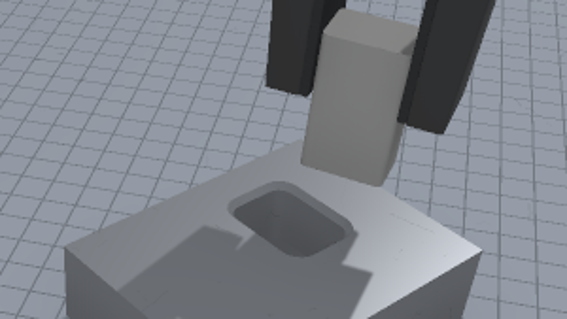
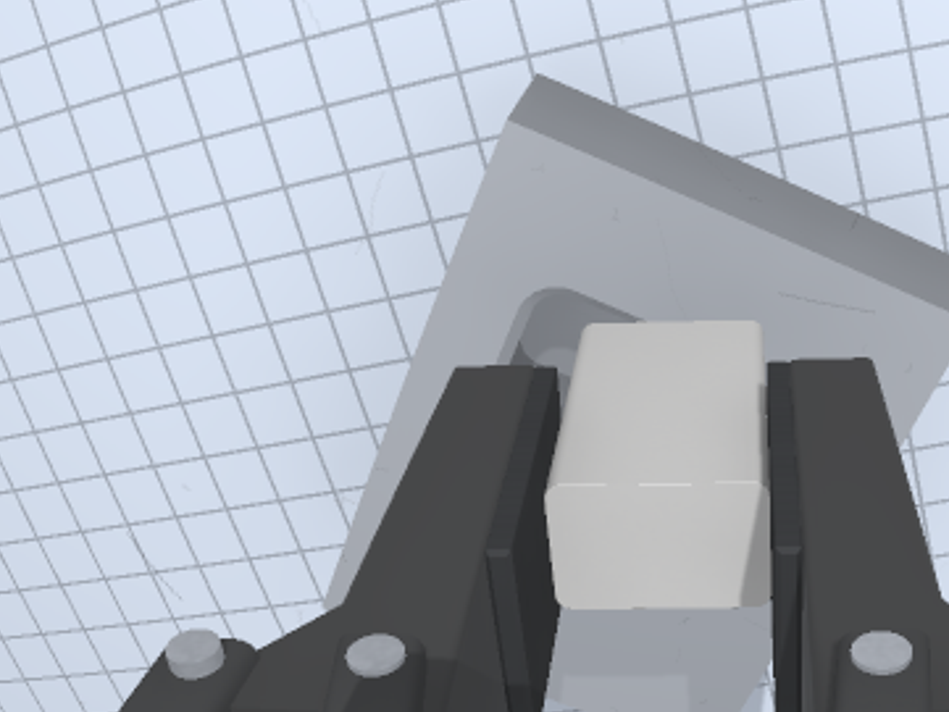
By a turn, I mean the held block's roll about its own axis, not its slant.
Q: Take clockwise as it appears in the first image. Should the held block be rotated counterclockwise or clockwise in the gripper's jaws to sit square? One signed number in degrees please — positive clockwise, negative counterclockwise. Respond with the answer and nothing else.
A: 0
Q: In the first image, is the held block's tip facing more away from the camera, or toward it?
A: away
